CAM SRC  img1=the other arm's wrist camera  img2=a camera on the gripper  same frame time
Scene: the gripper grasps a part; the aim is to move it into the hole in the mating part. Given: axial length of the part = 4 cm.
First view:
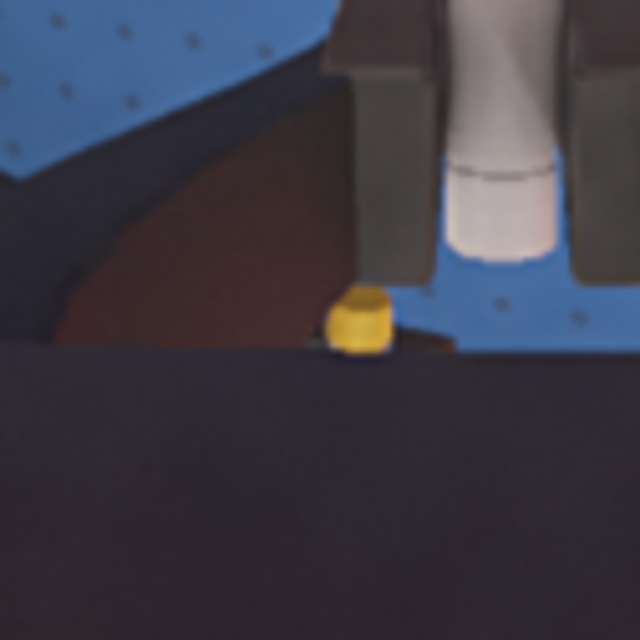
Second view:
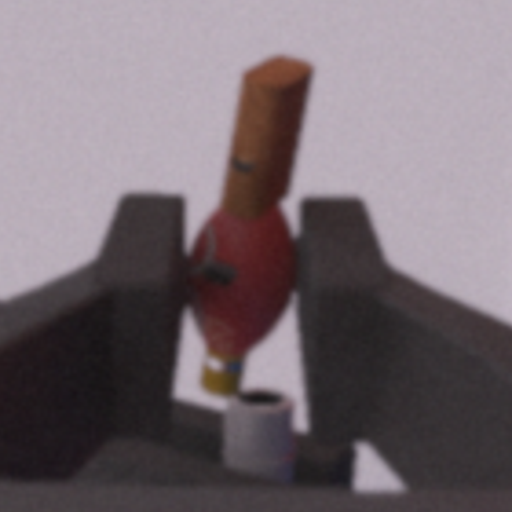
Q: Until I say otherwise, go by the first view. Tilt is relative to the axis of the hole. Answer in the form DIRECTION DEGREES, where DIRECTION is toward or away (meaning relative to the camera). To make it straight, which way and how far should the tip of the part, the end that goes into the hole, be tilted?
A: away 13
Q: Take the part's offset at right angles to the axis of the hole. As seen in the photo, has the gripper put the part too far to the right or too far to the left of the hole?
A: It has put it too far to the left.
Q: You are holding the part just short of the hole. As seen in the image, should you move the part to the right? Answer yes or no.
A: Yes
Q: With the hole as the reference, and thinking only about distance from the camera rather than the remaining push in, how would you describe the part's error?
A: Further from the camera than the target
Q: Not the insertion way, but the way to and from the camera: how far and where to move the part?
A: 1.1 mm closer to the camera
